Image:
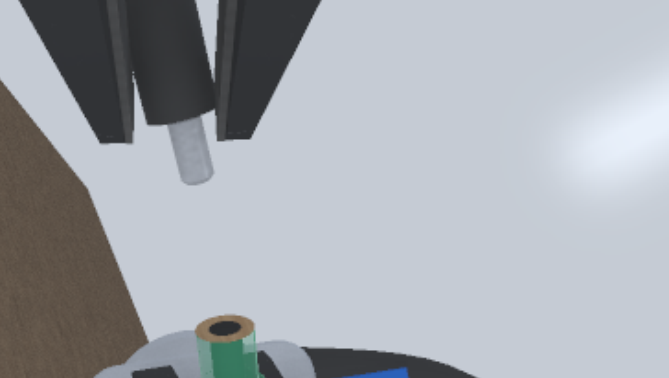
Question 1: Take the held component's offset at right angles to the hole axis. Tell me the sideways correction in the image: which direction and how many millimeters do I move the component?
Right, 1.8 mm

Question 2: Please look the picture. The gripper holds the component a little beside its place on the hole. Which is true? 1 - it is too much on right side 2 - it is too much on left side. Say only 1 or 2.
2

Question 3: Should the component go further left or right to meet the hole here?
right

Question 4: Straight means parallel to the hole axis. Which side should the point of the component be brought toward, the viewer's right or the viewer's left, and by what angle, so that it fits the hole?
The viewer's left, 7.2°

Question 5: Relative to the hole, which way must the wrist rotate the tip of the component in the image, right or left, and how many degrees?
Left, 7.2 degrees

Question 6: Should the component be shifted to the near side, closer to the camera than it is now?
No

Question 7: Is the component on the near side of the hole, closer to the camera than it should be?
Yes
